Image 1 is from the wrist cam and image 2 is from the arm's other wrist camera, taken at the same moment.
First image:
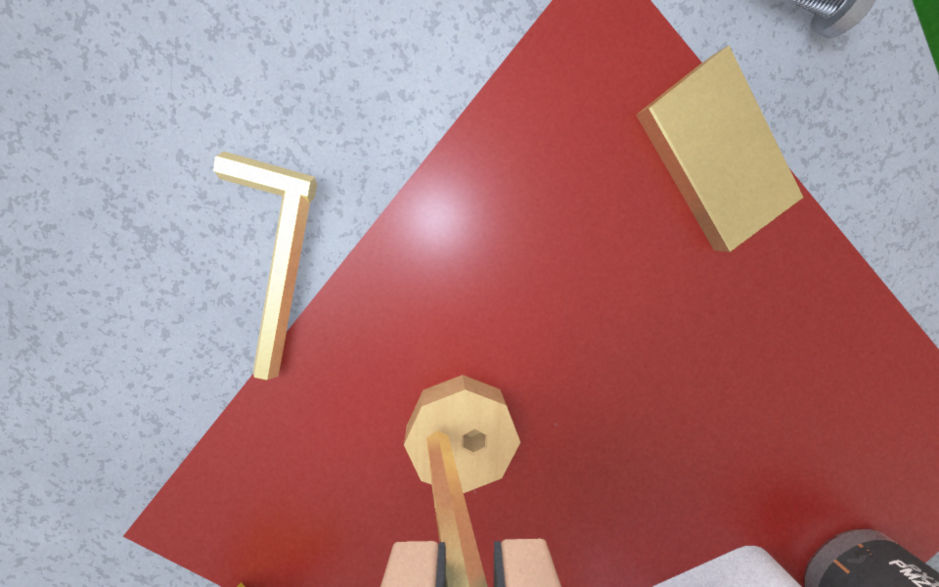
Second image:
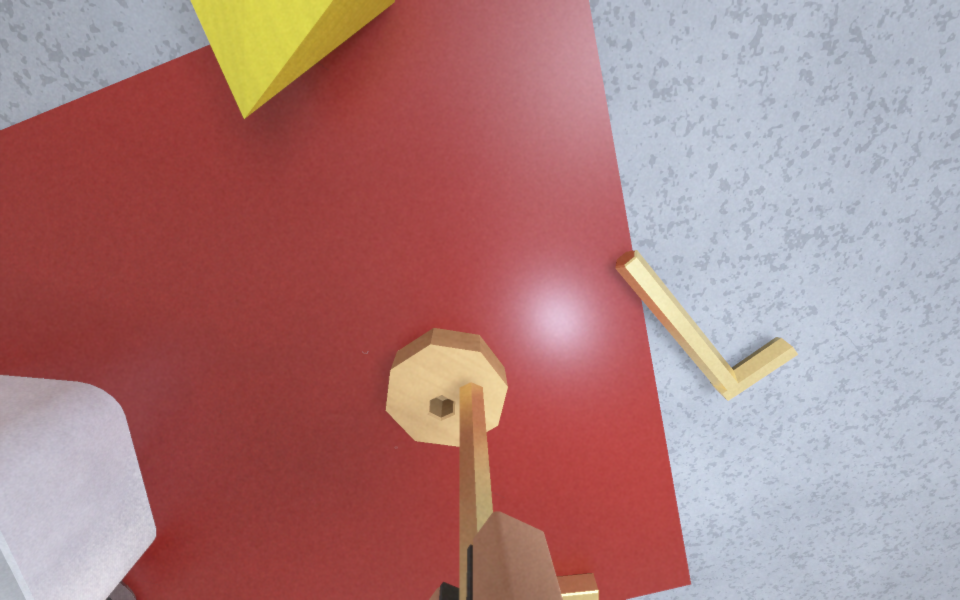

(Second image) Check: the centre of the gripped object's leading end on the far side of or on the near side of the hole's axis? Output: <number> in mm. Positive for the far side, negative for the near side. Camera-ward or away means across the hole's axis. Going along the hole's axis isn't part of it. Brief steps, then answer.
The second image: tip at (471, 391), hole at (441, 407)
The first image: tip at (437, 441), hole at (474, 442)
Let g be the gap along the axis, d the offset away from the second image's camera, and s the offset to the right in the second image
s ≈ 10.0 mm
In the second image it looks -6.1 mm out along the axis: 0.61 g + 0.79 d - 0.05 s = -6.1
In the first image it looks -2.6 mm out along the axis: 0.57 g - 0.26 d - 0.78 s = -2.6
Solving: g = 4.4 mm, d = -10.5 mm
Final answer: -10.5
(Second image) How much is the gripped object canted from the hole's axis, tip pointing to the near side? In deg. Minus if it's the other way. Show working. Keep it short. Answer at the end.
If it were straight, the gripped object would be seen about 35° from end-on
It's seen about 42° from end-on
Its tail end leans 42 - 35 = 7° to the far side, so its tip points to the near side
Final answer: +7
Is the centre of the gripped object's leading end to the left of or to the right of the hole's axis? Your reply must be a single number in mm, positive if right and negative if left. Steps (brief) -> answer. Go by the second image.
Tip at (471, 391), hole at (441, 407)
Gap along the axis ≈ 4.3 mm
Pushed straight in, it lands at (471, 384)
Its miss has a component of 28.7 px right
Scale that way ≈ 2.87 px/mm
Offset = 28.7 / 2.87 = 10.0 mm
Final answer: +10.0
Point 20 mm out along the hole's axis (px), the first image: (480, 479)
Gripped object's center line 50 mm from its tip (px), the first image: (460, 556)
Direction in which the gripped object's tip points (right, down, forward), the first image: [-0.19, -0.13, 0.97]
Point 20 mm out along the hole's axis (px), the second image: (436, 449)
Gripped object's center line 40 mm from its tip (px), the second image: (475, 506)
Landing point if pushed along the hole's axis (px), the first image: (437, 434)
